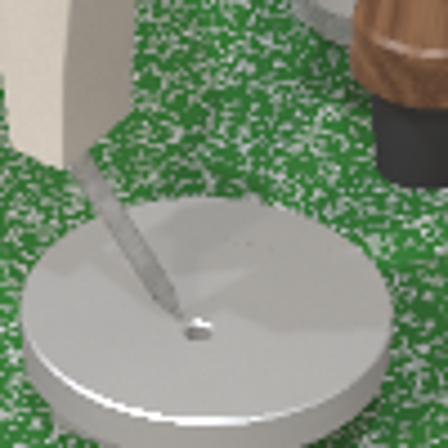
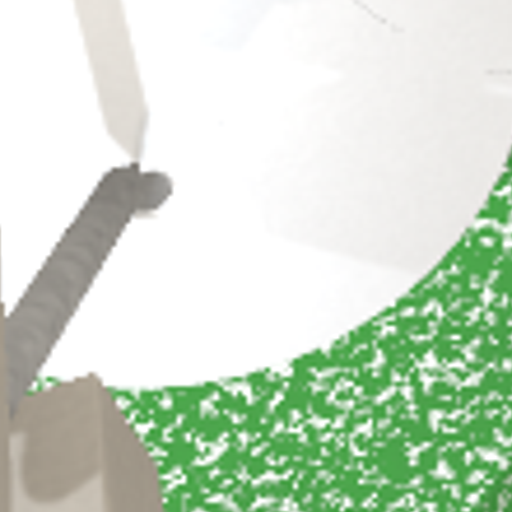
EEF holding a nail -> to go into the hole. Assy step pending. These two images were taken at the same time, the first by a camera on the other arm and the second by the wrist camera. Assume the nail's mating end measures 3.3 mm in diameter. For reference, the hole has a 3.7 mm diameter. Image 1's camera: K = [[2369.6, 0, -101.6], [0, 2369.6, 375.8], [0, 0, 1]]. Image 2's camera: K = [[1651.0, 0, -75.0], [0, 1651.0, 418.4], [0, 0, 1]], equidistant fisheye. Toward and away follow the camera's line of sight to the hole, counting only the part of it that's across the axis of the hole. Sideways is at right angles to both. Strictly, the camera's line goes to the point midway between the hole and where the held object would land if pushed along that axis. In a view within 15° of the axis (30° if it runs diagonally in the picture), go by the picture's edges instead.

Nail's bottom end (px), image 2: (136, 166)
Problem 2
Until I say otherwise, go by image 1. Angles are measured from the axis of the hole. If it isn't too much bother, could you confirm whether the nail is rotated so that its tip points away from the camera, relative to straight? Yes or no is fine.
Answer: No
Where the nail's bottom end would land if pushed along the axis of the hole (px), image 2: (135, 163)
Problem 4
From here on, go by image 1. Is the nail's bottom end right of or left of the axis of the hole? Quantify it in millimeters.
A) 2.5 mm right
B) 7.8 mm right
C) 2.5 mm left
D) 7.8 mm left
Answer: C
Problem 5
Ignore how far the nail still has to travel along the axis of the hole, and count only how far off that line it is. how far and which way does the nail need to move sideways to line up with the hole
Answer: 2.5 mm right
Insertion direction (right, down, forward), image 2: [-0.11, -0.69, 0.72]
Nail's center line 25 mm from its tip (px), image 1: (94, 184)
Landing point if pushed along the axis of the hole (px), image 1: (180, 321)
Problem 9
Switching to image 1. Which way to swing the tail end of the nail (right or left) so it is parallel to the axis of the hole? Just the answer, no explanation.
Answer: Right
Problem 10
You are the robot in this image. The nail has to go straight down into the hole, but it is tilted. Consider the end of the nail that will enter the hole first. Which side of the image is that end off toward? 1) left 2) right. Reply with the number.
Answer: 2
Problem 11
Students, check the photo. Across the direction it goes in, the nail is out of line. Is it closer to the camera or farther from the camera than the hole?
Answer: Farther
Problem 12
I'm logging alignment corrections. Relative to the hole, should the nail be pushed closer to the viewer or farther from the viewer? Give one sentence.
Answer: It should be pushed closer to the viewer.
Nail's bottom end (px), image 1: (180, 319)
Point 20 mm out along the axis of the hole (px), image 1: (202, 213)
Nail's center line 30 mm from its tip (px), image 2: (29, 334)
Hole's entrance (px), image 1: (198, 331)
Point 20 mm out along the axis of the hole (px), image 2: (212, 373)
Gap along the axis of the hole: 0.3 mm
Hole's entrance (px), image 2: (149, 195)
